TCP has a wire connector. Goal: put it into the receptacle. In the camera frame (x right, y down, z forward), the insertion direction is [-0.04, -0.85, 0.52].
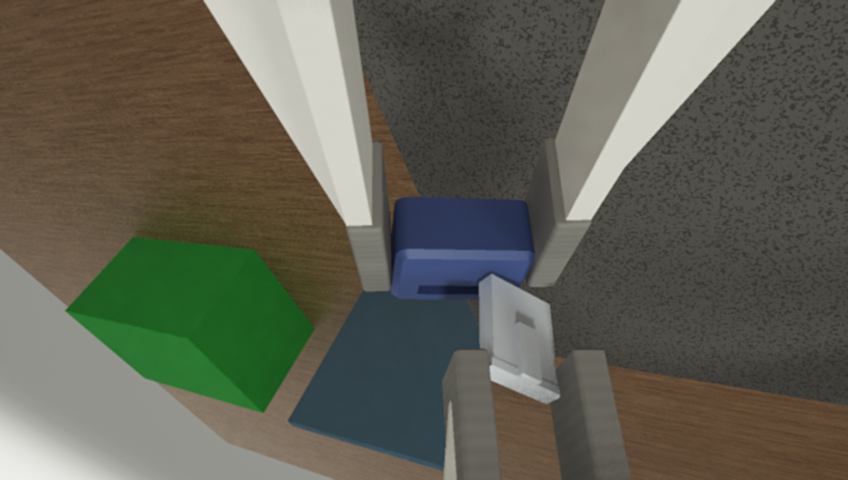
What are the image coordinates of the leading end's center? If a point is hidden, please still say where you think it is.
(514, 292)
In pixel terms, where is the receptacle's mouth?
(456, 290)
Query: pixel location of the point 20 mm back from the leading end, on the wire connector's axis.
(519, 365)
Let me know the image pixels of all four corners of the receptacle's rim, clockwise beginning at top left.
(418, 285), (496, 286), (492, 294), (417, 294)
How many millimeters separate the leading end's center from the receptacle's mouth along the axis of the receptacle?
3 mm
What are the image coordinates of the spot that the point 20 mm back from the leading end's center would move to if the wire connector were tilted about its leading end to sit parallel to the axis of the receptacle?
(525, 372)
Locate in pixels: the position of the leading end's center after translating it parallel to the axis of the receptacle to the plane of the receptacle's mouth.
(513, 282)
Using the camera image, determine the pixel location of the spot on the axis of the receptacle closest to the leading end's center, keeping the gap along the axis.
(457, 300)
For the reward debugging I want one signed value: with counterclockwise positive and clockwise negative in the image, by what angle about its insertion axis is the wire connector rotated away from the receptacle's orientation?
-30°
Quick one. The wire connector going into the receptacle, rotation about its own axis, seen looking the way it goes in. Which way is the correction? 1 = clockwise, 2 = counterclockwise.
2
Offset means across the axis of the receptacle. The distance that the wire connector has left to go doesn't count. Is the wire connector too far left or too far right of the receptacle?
right
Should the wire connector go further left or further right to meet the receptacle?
left
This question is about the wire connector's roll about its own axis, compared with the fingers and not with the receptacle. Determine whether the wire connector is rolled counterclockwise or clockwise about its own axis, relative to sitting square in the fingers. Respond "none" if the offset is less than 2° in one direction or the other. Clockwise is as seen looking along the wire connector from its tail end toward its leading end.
Clockwise
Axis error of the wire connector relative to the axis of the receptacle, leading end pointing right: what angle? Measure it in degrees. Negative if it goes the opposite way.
4
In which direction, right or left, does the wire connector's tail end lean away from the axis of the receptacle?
Left
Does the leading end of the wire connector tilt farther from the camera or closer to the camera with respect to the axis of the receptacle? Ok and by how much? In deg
Farther, 11°
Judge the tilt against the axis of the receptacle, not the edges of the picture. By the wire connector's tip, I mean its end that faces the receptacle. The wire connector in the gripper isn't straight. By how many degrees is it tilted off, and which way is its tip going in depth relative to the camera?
11°, tip away from the camera
